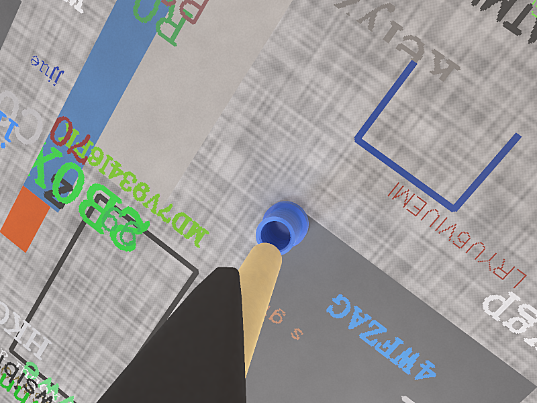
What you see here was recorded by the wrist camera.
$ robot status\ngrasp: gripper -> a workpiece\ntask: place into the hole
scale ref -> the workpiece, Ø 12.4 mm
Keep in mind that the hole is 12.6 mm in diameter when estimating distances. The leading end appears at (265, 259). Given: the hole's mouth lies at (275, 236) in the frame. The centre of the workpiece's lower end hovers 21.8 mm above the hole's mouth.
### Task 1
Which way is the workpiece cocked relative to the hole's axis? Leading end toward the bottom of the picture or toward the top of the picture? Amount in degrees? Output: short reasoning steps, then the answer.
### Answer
Leading end at (265, 259)
30 mm back along its center line: (253, 284)
If it were straight, that would be at (240, 290)
The difference has a component of 6.5 px toward the top of the picture
At about 3.11 px/mm, that's 6.5 / 3.11 = 2.1 mm
Its tail end leans asin(2.1 / 30) = 4° that way, so its leading end points toward the bottom of the picture
Final answer: down, 4°
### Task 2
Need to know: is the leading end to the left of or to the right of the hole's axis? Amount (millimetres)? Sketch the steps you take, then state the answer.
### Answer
Leading end at (265, 259), hole at (275, 236)
Gap along the axis ≈ 21.8 mm
Pushed straight in, it lands at (278, 243)
Its miss has a component of 3.1 px to the right
Scale that way ≈ 2.38 px/mm
Offset = 3.1 / 2.38 = 1.3 mm
Final answer: right, 1.3 mm
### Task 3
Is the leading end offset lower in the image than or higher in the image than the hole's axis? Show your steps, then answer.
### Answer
Leading end at (265, 259), hole at (275, 236)
Gap along the axis ≈ 21.8 mm
Pushed straight in, it lands at (278, 243)
Its miss has a component of 6.5 px toward the bottom of the picture
Scale that way ≈ 2.35 px/mm
Offset = 6.5 / 2.35 = 2.8 mm
Final answer: lower
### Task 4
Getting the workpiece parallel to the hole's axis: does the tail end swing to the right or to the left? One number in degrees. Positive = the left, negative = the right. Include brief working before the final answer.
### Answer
Leading end at (265, 259)
30 mm back along its center line: (253, 284)
If it were straight, that would be at (240, 290)
The difference has a component of 12.5 px to the right
At about 3.17 px/mm, that's 12.5 / 3.17 = 3.9 mm
Its tail end leans asin(3.9 / 30) = 7° that way, so its leading end points to the left
Final answer: +7
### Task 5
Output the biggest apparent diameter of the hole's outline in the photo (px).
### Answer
31 px
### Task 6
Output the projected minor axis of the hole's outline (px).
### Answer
29 px
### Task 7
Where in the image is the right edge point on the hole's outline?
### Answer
(290, 237)
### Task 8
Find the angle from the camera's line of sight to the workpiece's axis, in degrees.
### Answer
16°
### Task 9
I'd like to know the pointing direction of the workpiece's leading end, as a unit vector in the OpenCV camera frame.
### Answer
[0.11, -0.12, 0.99]
